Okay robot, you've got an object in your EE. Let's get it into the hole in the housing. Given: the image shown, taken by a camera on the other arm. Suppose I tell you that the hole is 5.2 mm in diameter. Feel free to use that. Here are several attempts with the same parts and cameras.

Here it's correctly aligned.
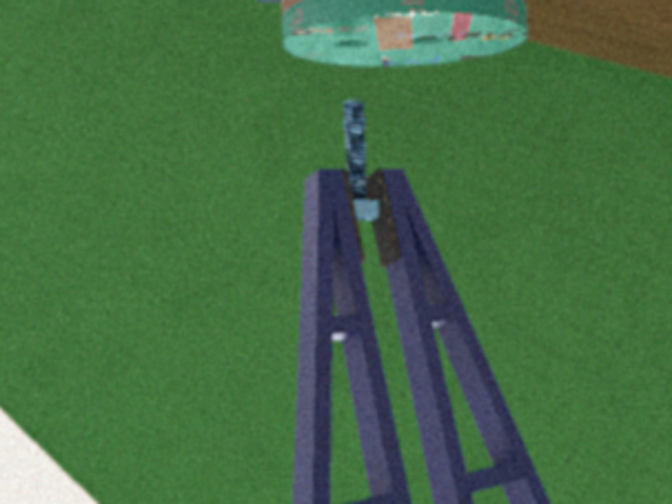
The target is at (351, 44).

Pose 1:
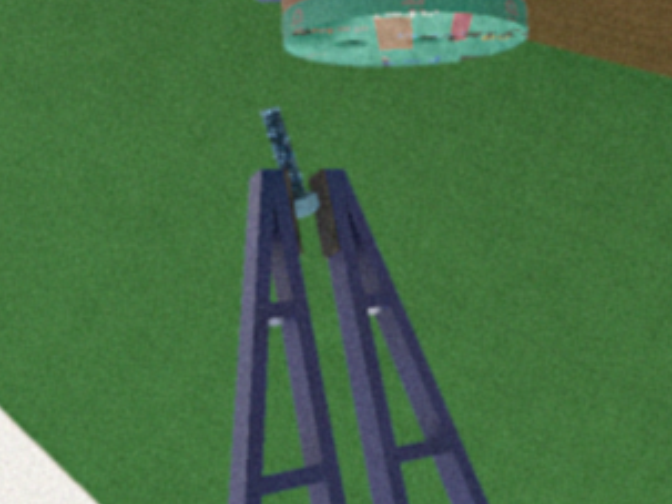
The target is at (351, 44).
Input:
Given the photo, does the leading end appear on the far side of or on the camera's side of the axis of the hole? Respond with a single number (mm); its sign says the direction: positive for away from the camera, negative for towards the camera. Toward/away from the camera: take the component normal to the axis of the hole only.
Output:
+11.0
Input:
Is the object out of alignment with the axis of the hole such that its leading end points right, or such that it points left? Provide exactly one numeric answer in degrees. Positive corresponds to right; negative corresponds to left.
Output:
-15
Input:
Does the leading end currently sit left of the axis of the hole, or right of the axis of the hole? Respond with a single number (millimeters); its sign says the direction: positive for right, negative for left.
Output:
-15.8
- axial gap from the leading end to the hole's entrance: 10.2 mm

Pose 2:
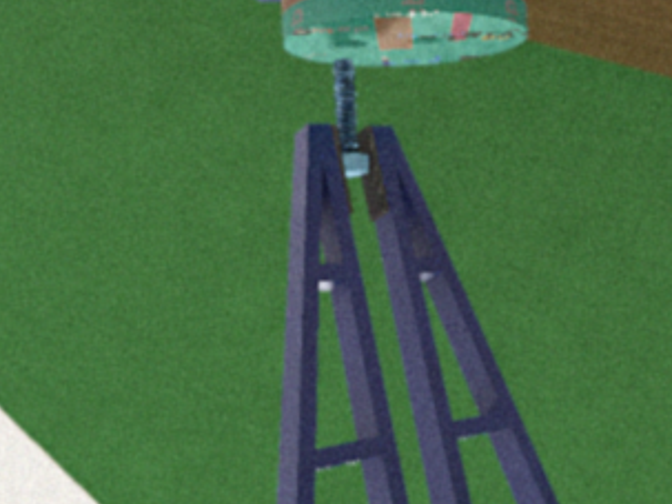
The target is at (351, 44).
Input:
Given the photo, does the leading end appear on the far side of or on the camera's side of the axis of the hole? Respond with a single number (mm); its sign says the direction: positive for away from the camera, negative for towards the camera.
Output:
+3.5
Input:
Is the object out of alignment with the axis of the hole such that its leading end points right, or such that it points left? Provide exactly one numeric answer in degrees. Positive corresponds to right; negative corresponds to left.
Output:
0
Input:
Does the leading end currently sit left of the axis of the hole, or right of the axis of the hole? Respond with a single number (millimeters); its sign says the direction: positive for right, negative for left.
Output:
-1.5
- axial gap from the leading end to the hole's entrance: 2.3 mm

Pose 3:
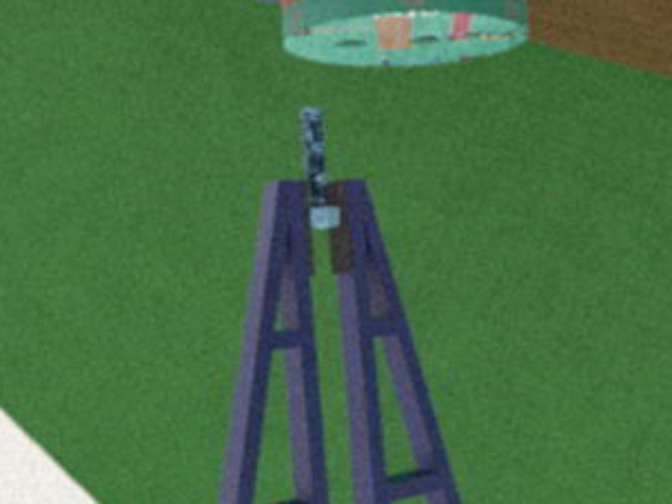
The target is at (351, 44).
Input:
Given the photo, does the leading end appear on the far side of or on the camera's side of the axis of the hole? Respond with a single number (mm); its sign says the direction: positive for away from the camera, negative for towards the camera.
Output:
+0.7
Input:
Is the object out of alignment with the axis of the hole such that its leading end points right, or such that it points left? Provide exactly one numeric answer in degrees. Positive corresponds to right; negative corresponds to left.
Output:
-2
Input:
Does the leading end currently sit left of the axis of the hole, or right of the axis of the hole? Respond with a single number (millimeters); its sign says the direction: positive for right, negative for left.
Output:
-7.9
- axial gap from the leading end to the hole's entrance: 11.9 mm

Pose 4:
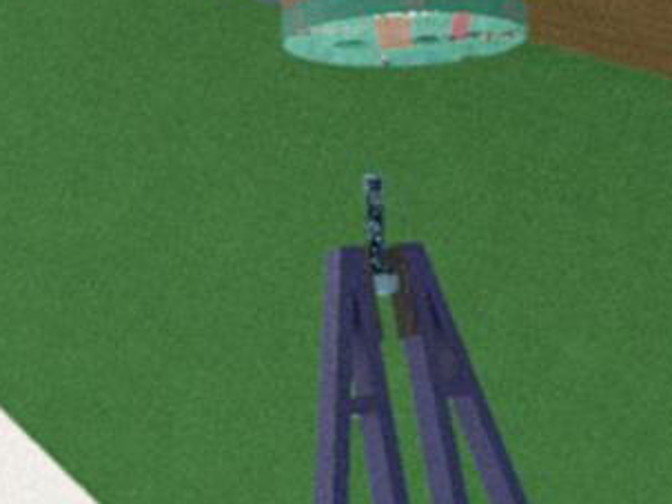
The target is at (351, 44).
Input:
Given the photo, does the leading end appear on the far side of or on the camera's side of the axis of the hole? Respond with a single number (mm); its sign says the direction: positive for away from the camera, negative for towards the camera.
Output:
+2.0
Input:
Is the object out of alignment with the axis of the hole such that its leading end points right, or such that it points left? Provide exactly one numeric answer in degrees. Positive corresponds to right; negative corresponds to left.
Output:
0
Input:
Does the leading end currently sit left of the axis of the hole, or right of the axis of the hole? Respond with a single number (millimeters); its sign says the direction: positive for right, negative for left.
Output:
+3.1
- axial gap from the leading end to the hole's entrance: 24.6 mm

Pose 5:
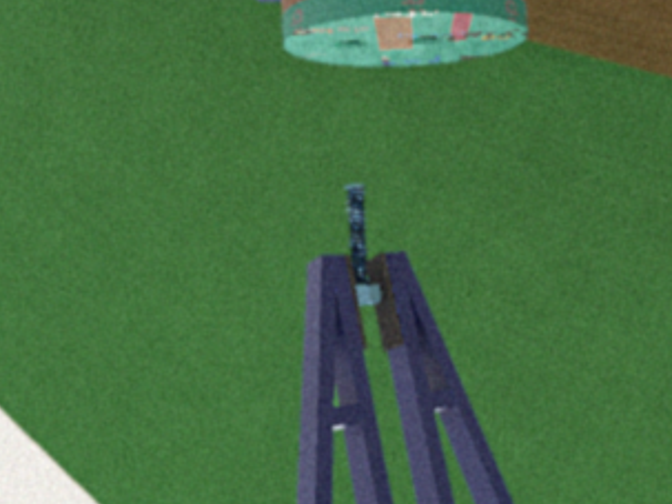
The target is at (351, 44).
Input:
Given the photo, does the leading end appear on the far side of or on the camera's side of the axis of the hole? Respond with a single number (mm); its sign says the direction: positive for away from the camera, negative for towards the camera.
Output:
+0.5
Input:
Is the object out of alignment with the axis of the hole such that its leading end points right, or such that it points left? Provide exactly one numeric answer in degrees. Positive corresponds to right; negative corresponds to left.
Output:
0
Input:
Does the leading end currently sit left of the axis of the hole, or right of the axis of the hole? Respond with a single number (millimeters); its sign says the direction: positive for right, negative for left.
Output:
-0.3
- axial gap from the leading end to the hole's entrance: 26.2 mm

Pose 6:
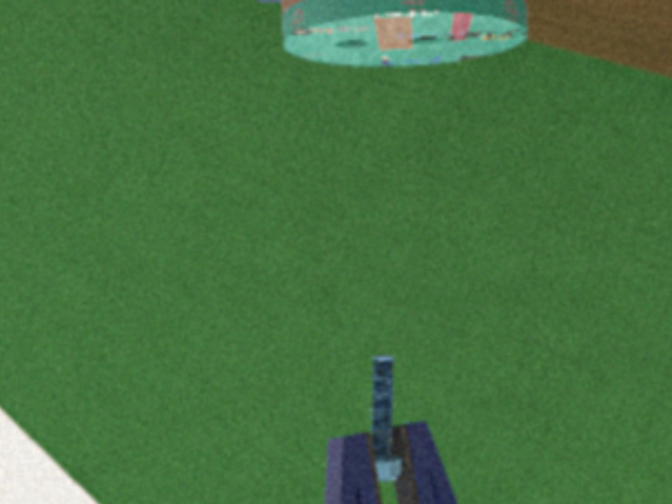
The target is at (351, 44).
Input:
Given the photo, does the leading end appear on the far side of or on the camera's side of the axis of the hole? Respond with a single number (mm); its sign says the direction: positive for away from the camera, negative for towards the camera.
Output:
+0.9
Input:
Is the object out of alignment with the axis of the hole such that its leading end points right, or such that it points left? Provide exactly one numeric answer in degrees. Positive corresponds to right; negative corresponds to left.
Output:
+4
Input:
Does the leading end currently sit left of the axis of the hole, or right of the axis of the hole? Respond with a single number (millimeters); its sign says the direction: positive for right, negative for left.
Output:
+3.5
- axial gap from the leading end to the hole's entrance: 57.7 mm

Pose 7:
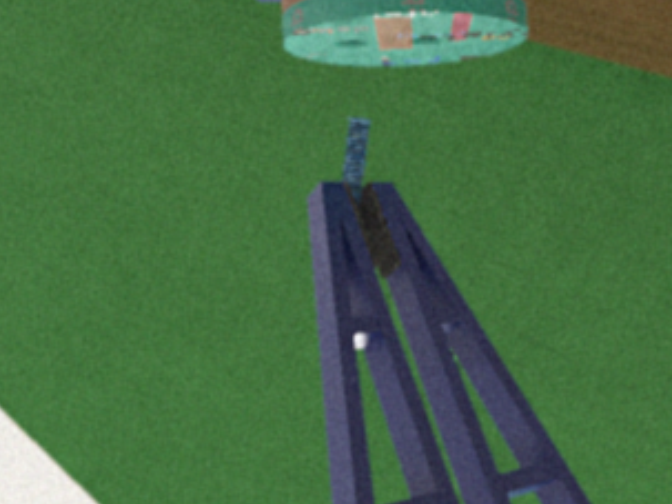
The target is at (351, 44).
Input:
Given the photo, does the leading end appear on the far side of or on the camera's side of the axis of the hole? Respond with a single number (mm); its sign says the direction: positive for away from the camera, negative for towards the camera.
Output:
-4.2
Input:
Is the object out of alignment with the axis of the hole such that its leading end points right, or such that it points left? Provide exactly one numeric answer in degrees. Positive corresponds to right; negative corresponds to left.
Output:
+9
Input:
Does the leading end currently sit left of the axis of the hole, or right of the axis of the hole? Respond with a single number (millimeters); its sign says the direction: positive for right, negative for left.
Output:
+1.0
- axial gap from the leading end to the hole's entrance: 14.6 mm
